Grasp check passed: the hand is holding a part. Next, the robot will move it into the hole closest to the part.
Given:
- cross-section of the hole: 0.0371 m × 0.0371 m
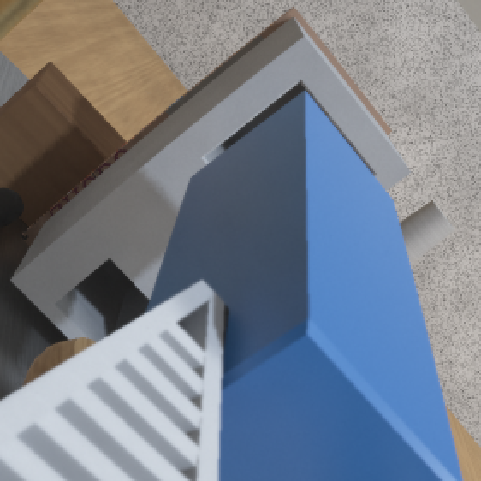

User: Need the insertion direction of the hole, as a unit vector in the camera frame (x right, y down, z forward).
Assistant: [-0.07, -0.40, 0.91]
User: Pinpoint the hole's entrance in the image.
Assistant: (289, 165)
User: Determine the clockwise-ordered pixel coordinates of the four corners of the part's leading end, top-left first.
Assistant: (197, 176), (304, 95), (386, 198), (281, 271)
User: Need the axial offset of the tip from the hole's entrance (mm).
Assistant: 45.4
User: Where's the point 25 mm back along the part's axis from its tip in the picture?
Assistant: (291, 227)
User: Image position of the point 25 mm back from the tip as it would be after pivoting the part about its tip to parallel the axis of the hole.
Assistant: (298, 221)
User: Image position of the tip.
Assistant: (292, 186)
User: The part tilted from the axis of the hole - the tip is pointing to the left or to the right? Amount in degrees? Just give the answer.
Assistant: 4 degrees right
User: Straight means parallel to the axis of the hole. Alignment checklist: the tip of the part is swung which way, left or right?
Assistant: right
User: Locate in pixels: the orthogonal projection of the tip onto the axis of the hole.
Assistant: (299, 215)
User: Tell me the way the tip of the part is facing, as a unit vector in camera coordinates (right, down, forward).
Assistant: [0.00, -0.45, 0.89]
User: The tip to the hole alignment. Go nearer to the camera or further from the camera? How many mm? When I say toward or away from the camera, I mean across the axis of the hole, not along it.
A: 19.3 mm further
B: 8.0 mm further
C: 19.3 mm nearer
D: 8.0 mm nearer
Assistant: B
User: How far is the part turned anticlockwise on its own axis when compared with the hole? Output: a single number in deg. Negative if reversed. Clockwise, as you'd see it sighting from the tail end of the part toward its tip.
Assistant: 0
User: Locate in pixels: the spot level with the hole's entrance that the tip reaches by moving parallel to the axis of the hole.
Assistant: (283, 141)
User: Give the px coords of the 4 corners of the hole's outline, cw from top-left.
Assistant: (204, 157), (299, 82), (373, 174), (280, 244)
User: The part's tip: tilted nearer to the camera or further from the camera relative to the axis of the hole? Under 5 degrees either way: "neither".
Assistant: neither
